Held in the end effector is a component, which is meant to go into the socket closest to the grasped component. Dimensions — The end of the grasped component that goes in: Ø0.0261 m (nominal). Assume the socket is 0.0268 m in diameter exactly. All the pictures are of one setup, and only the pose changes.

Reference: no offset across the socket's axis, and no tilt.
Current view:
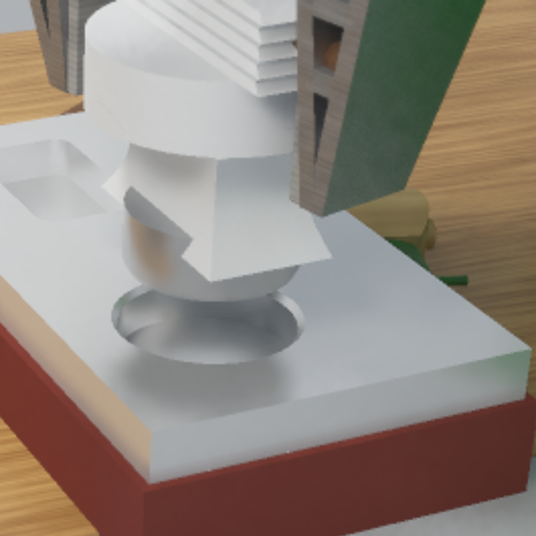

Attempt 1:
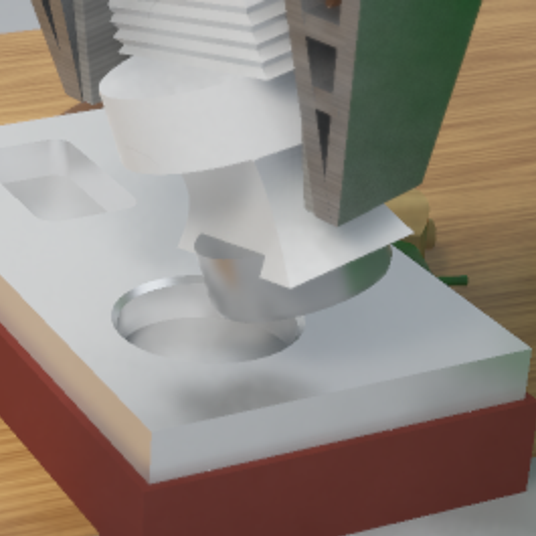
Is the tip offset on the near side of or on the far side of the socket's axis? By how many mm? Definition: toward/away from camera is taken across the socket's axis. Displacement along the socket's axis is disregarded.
11 mm to the near side
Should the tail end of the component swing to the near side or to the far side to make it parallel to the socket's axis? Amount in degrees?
6.6° to the near side
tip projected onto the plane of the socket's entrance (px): (296, 359)
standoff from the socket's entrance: 12 mm

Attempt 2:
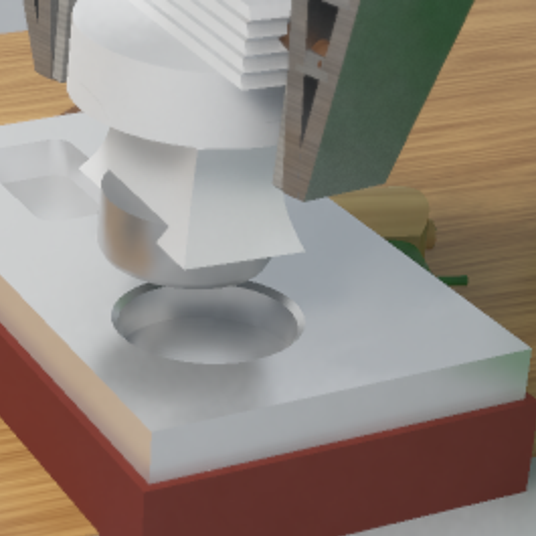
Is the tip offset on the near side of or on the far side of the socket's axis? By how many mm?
3 mm to the far side
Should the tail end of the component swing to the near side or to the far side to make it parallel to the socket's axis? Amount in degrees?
0.7° to the far side
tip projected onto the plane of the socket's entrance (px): (180, 306)
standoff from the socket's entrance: 9 mm
